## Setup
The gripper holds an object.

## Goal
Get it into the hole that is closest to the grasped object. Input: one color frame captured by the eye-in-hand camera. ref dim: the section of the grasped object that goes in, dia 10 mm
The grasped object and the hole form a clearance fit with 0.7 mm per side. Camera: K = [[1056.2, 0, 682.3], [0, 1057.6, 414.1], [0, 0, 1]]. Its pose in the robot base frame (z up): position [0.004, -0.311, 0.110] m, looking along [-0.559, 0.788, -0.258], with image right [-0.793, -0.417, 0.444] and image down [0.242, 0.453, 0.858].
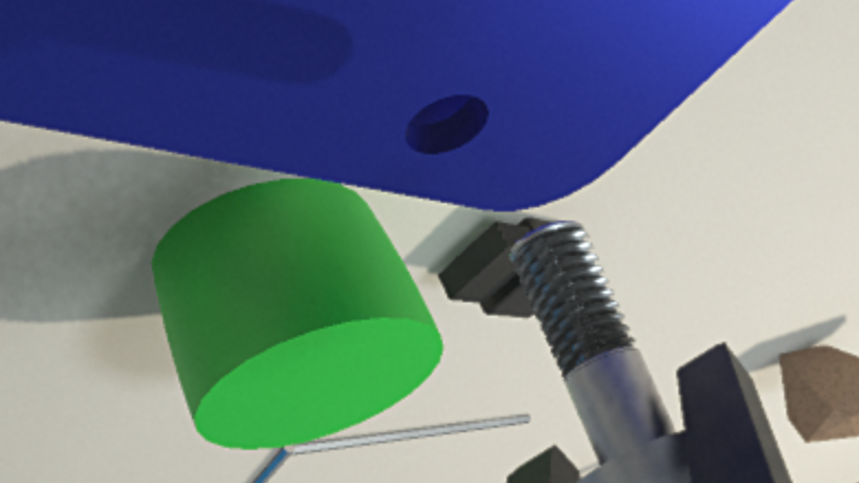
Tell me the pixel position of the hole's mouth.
(447, 125)
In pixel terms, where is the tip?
(546, 241)
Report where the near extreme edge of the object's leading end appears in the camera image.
(539, 225)
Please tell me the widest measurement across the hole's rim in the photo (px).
88
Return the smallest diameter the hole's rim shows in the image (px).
52
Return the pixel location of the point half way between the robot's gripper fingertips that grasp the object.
(627, 420)
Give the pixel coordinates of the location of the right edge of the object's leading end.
(583, 225)
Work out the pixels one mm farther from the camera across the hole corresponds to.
4.6
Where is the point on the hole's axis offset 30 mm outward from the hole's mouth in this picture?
(542, 320)
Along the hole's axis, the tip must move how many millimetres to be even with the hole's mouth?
22 mm
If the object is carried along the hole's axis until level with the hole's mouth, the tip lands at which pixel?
(474, 97)
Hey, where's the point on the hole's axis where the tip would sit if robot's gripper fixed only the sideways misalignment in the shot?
(516, 267)
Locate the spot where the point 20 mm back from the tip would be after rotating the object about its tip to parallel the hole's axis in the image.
(617, 381)
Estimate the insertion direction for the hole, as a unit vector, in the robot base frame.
[0.00, 0.00, -1.00]
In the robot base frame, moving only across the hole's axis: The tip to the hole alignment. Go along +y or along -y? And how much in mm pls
5 mm +y
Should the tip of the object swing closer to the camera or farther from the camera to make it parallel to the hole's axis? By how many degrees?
3° farther
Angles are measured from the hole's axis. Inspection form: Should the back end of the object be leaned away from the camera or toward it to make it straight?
The back end should be leaned 3° toward the camera.
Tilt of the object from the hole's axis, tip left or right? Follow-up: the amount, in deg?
3° right
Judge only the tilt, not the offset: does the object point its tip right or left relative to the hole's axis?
right
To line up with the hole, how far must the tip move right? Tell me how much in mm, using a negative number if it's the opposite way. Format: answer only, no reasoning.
-5
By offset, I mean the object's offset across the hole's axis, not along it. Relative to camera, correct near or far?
Far
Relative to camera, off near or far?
Near
